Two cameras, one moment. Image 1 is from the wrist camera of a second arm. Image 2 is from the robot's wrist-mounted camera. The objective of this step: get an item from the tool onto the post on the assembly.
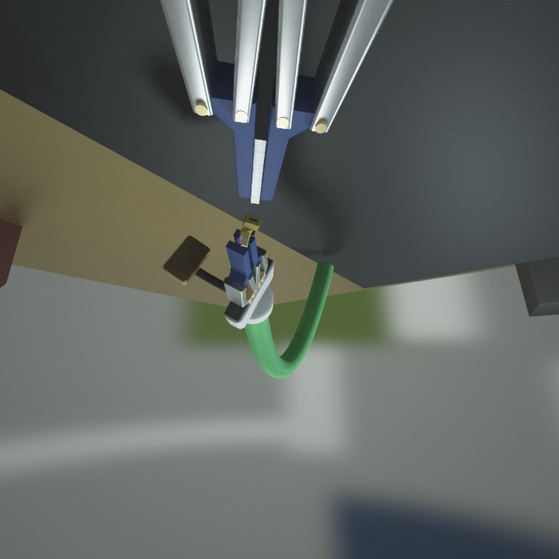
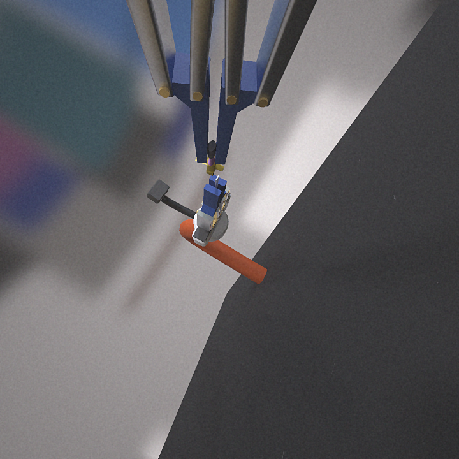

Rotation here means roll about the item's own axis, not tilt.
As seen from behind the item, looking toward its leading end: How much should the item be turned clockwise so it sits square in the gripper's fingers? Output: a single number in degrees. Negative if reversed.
-18
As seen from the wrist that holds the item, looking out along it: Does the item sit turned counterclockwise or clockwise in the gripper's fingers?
clockwise
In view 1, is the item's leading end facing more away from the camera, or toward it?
toward
